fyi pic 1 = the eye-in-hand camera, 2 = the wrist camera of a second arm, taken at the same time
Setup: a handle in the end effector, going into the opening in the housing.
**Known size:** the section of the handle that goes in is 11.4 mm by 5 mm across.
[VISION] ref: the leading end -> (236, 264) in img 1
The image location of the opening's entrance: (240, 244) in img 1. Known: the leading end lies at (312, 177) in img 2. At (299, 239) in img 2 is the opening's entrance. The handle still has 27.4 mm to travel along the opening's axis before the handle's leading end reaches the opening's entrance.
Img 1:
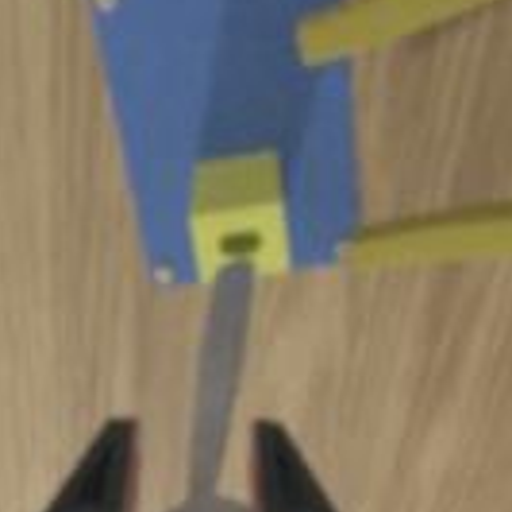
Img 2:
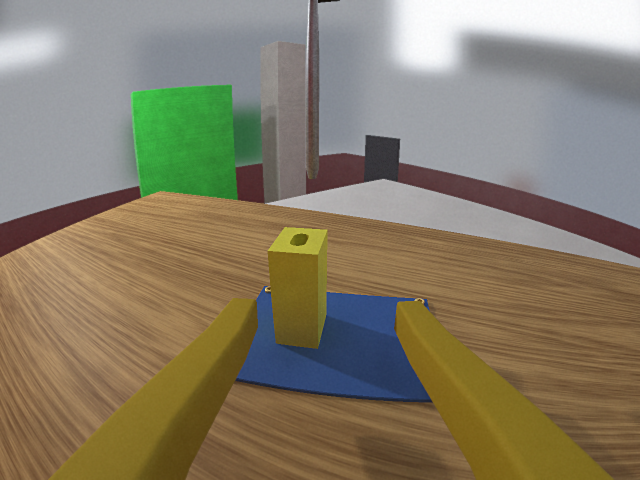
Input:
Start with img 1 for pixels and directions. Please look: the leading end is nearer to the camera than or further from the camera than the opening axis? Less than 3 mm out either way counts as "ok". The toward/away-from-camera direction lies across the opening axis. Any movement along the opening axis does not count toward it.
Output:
Nearer
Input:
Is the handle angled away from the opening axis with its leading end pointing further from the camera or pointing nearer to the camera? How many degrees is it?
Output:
Nearer, 1°
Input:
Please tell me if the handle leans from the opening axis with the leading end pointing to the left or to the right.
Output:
Right
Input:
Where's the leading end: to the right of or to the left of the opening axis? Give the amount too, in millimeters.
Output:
Left, 1.2 mm
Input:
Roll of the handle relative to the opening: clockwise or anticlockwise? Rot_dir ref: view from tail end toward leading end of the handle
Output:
Anticlockwise
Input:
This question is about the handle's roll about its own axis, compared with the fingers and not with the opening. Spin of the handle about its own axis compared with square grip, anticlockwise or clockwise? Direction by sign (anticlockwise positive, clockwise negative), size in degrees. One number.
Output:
25
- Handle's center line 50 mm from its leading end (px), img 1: (221, 361)
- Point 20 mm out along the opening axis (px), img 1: (240, 272)
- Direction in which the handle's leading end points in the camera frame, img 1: [0.09, -0.62, 0.78]
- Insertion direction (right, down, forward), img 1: [0.02, -0.60, 0.80]
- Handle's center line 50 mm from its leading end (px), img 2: (312, 55)
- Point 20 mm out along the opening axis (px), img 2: (298, 194)
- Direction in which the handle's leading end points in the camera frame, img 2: [-0.01, 0.94, 0.33]
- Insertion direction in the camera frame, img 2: [0.00, 0.92, 0.40]
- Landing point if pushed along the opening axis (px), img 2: (312, 239)
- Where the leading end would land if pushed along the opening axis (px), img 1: (236, 226)
